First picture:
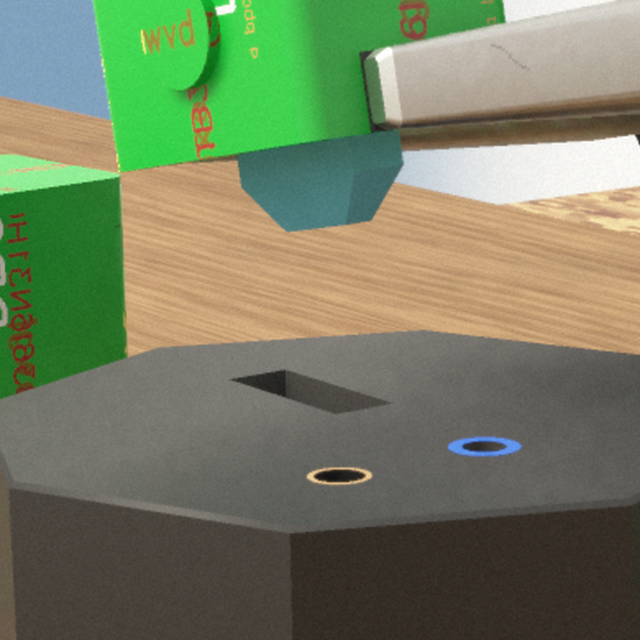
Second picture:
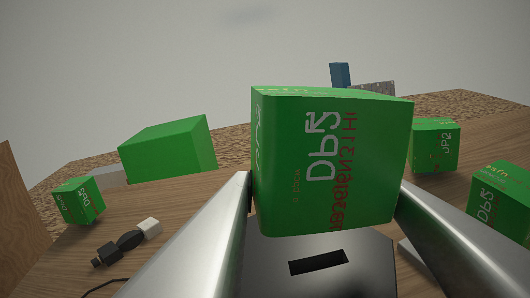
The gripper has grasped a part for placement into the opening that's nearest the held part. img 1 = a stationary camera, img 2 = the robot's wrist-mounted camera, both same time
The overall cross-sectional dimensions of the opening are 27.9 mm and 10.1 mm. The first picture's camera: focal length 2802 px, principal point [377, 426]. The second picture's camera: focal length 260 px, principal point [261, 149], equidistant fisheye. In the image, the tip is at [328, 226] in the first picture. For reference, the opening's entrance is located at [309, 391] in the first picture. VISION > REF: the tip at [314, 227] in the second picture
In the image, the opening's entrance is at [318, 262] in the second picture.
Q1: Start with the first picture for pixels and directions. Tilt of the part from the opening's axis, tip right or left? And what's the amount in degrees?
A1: right, 7°
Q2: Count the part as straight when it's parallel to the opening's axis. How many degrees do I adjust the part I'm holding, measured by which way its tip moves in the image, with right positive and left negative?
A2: -7°
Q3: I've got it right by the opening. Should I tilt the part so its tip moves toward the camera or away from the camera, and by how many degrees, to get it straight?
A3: Tip away from the camera, 9°
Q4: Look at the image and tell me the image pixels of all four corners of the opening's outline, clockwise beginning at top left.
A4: [228, 379], [285, 369], [393, 403], [336, 414]
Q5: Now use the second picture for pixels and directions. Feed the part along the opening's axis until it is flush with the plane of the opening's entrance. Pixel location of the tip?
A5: [317, 267]
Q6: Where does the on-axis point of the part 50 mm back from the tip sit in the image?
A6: [326, 104]
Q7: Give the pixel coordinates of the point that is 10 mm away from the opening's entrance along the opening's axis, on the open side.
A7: [316, 247]
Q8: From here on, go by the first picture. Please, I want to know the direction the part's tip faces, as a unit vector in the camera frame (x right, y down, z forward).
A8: [0.15, 0.99, 0.09]
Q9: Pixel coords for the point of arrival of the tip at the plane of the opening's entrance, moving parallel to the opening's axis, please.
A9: [331, 388]
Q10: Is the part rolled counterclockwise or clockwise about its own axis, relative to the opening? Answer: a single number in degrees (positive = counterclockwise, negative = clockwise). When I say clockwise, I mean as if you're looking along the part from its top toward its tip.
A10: +4
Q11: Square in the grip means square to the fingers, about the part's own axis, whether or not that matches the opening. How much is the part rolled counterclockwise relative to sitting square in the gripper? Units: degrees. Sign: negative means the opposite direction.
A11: +8
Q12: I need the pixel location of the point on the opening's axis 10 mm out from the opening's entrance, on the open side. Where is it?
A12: [308, 324]
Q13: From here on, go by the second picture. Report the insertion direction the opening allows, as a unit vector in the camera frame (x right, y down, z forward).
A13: [0.18, 0.93, 0.33]
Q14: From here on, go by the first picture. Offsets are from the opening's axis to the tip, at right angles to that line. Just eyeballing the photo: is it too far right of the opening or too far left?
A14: It's too far right.
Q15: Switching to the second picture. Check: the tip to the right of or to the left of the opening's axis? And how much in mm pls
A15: left, 0.4 mm
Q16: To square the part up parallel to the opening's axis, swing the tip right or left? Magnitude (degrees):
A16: right, 11°
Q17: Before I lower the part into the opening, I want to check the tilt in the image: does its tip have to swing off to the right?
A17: Yes
